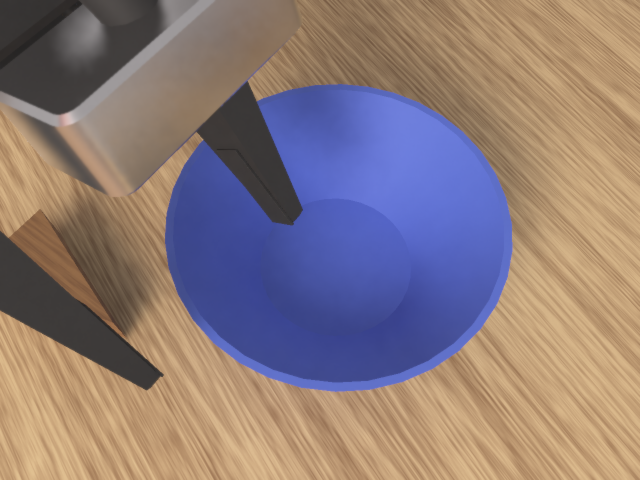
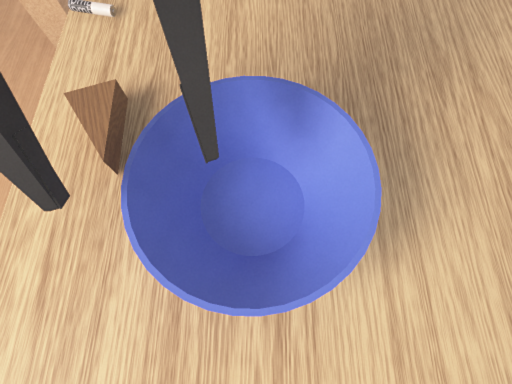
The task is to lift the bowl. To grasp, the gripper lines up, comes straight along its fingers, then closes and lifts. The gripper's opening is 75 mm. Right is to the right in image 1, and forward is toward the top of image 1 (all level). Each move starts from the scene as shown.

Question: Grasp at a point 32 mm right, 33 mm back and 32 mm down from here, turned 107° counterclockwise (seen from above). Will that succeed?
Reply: No

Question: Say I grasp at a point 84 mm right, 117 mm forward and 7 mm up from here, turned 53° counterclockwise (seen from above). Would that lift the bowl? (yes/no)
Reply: no

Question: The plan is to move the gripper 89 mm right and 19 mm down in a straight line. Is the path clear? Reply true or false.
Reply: false

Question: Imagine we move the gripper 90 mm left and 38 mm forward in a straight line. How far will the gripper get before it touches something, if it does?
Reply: All the way
